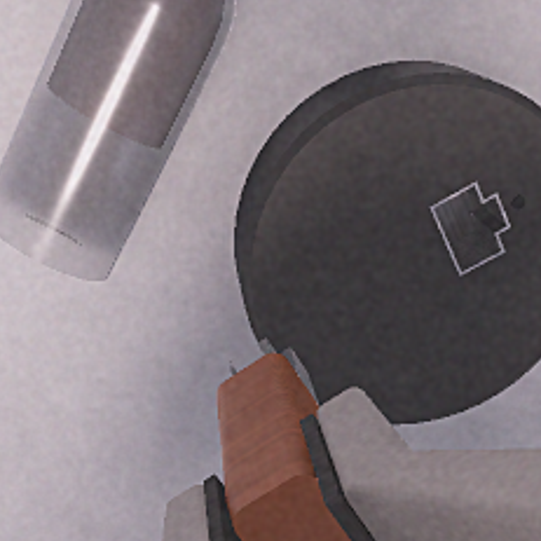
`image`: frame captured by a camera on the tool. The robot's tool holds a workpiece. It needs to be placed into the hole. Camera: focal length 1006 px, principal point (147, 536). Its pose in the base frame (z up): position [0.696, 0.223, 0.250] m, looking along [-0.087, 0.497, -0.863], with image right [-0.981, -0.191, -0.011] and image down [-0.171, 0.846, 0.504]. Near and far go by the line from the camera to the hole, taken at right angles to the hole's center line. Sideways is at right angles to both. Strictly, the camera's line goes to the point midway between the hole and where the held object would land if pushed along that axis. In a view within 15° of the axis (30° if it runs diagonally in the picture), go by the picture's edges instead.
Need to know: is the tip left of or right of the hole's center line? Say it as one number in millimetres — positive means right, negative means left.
-37
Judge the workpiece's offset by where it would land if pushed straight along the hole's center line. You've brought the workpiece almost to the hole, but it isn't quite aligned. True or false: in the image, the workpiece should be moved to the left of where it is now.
False
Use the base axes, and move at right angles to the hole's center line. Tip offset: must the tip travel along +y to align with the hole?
No
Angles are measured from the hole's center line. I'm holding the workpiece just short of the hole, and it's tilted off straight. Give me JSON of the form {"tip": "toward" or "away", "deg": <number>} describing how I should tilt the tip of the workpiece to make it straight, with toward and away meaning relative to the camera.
{"tip": "toward", "deg": 2}
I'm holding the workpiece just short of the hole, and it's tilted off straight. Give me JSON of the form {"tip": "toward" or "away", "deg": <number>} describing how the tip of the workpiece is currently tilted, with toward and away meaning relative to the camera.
{"tip": "away", "deg": 2}
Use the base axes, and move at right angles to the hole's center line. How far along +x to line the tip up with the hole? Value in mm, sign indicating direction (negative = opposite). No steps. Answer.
-29
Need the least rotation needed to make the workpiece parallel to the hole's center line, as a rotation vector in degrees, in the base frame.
[-2, -1, 0]
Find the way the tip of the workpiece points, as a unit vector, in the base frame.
[-0.02, 0.03, -1.00]
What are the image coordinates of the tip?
(268, 378)
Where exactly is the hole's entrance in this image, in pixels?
(467, 229)
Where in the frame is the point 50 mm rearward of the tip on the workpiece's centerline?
(303, 532)
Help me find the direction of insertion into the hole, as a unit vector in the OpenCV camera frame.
[0.01, -0.50, 0.86]
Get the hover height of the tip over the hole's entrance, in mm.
19 mm
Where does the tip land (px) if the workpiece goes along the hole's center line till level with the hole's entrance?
(258, 337)
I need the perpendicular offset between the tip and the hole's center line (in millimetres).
38 mm
